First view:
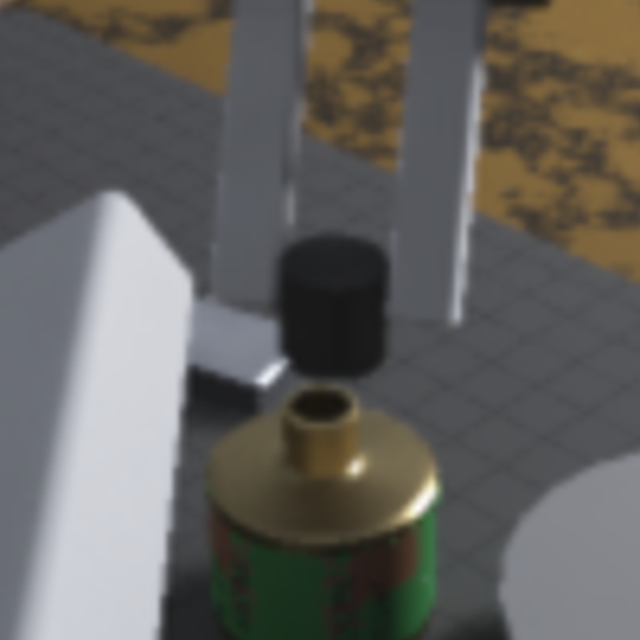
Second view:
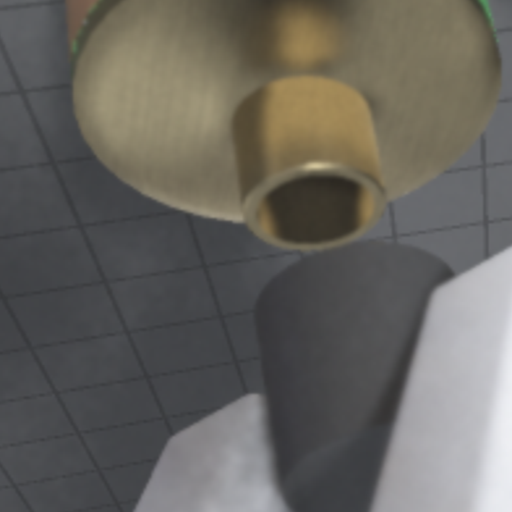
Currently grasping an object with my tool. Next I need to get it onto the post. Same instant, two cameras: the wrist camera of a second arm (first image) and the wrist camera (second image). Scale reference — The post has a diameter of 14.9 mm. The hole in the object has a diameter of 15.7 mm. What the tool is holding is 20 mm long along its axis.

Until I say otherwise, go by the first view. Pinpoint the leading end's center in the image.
[332, 353]

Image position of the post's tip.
[320, 405]

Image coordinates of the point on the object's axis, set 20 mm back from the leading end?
[334, 262]

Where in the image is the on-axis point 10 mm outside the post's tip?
[319, 362]

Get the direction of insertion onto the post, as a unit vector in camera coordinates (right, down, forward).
[0.01, 0.86, 0.52]

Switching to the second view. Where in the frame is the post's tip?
[316, 210]

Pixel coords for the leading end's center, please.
[357, 301]

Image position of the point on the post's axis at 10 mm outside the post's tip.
[329, 288]

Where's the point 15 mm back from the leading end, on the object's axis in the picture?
[382, 428]

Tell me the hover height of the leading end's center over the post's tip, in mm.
13 mm

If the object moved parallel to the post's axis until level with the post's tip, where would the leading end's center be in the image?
[339, 200]

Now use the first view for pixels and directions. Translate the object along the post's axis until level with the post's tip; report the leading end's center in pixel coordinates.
[333, 408]

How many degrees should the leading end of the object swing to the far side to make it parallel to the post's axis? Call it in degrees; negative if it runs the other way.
0

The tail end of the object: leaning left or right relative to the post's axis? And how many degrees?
right, 1°

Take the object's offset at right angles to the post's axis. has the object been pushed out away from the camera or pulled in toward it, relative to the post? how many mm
pulled in toward the camera, 1 mm
